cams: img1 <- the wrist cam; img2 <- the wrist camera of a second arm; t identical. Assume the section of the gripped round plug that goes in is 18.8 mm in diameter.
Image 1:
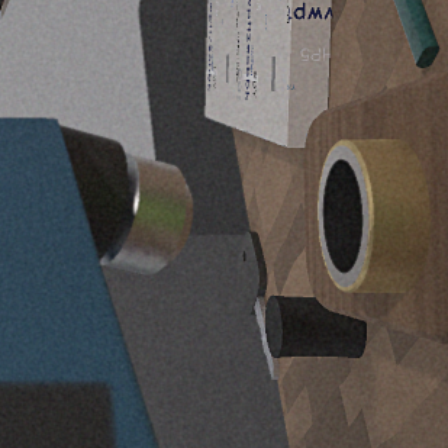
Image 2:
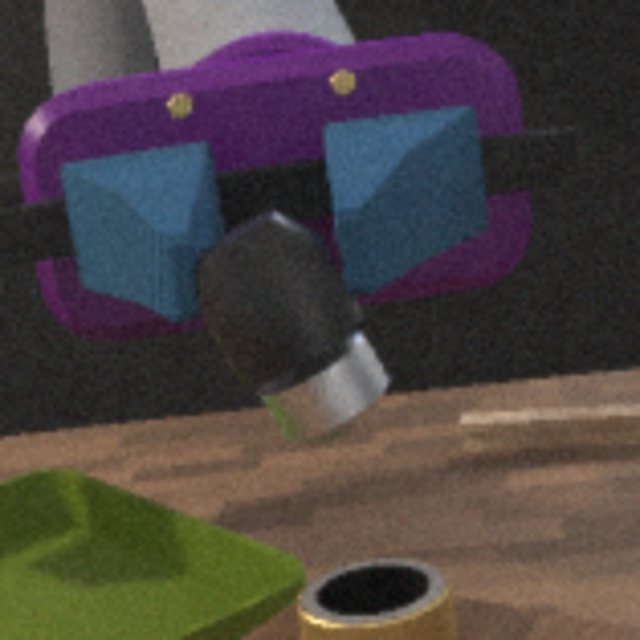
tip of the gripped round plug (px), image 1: (173, 223)
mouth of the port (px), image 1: (341, 215)
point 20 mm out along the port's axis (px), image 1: (223, 216)
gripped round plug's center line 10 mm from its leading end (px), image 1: (119, 209)
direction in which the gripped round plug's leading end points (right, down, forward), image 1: [0.93, 0.24, 0.27]
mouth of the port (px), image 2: (373, 589)
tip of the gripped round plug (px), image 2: (345, 422)
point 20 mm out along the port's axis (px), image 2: (355, 477)
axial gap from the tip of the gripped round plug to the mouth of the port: 28.8 mm
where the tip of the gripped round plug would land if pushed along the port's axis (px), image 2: (370, 585)
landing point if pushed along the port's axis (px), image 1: (344, 222)
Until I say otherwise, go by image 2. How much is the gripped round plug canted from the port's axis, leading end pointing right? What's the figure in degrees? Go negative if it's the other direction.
21.3
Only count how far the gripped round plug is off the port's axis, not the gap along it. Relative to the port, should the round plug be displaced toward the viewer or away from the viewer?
Toward the viewer
